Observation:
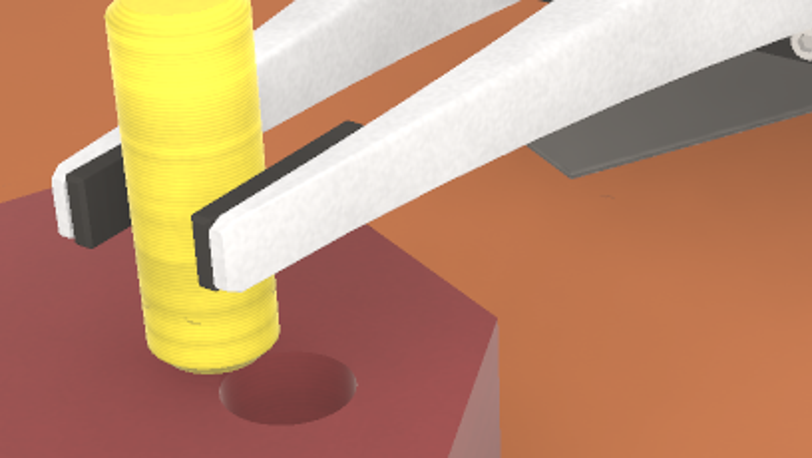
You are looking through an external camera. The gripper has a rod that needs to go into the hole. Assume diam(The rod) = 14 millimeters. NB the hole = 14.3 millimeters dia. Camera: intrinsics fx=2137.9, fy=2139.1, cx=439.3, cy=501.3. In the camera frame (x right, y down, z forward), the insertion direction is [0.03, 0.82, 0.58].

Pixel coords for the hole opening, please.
(288, 387)
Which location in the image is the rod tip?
(214, 347)
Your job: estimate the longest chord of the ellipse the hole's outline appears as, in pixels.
138 px
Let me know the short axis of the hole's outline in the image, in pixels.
73 px
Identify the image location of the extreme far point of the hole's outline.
(283, 352)
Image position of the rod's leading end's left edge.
(164, 351)
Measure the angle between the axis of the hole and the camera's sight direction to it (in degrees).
58°
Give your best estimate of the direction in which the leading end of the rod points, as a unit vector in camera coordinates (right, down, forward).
[0.03, 0.81, 0.58]
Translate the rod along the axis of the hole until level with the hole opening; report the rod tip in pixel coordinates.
(215, 356)
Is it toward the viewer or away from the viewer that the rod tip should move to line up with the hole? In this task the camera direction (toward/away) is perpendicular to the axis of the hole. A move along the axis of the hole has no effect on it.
toward
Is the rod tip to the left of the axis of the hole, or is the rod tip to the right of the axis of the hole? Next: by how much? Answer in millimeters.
left, 7 mm
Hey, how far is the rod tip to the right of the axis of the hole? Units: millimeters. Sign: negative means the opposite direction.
-7
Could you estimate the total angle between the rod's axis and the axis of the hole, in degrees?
0°
